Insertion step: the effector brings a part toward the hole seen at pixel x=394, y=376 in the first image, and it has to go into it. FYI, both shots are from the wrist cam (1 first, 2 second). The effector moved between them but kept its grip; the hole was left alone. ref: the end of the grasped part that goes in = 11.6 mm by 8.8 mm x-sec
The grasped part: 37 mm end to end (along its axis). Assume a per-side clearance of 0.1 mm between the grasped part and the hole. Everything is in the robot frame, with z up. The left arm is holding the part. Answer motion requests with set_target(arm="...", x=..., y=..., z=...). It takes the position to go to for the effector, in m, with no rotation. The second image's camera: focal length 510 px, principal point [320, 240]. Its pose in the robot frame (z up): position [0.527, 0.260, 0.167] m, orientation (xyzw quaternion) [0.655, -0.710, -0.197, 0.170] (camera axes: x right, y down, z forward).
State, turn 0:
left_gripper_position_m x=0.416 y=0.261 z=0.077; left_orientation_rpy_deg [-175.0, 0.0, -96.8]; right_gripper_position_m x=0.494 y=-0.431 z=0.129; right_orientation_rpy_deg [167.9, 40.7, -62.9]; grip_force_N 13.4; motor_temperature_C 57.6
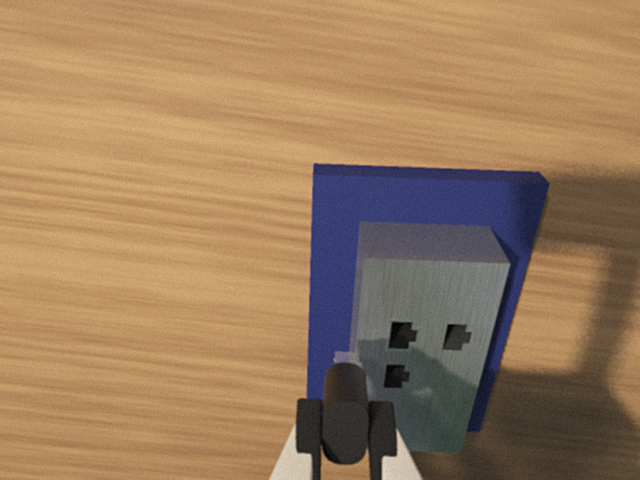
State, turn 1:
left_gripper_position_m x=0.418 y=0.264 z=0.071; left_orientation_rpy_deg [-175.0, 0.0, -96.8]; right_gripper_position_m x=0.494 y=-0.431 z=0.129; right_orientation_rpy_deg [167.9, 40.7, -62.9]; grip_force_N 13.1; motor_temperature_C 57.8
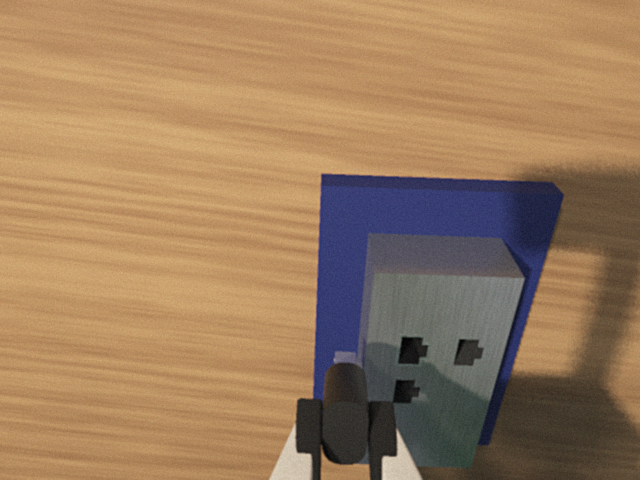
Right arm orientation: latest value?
[167.9, 40.7, -62.9]

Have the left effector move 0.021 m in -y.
set_target(arm="left", x=0.418, y=0.243, z=0.071)
